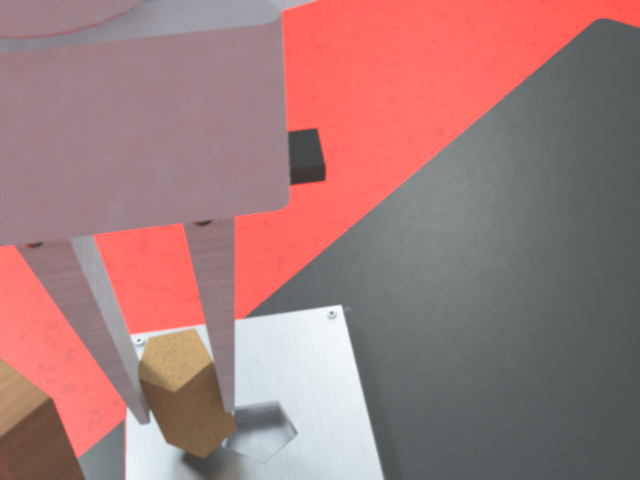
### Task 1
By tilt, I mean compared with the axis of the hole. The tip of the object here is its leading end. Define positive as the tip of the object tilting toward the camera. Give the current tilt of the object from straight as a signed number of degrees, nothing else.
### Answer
-2
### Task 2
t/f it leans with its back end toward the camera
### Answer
true
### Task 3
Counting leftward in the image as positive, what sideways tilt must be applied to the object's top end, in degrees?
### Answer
-6°
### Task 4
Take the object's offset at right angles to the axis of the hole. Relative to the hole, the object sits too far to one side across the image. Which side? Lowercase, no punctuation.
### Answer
left
